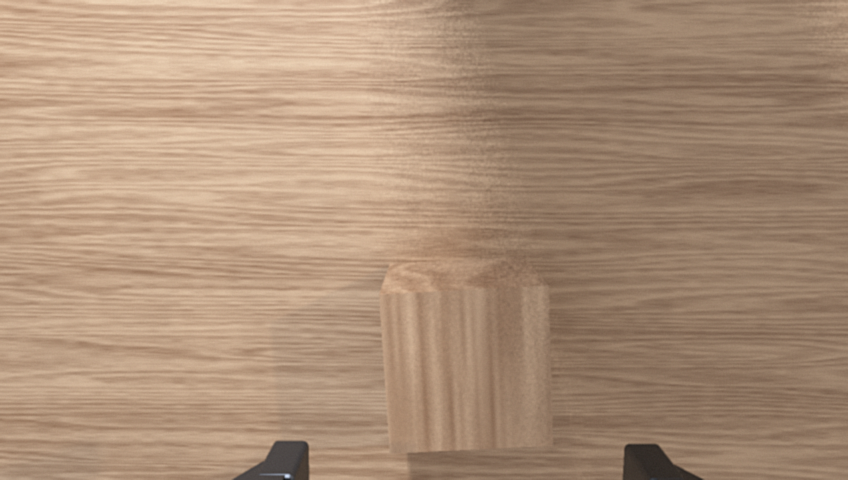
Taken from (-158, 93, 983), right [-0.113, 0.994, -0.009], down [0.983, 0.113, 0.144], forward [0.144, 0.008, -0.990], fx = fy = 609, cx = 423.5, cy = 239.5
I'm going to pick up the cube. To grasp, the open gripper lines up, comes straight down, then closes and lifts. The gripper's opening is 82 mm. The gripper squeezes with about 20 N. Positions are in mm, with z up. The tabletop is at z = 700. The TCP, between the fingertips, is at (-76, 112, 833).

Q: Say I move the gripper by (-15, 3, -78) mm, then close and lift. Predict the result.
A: It's held firmly, and lifts cleanly.
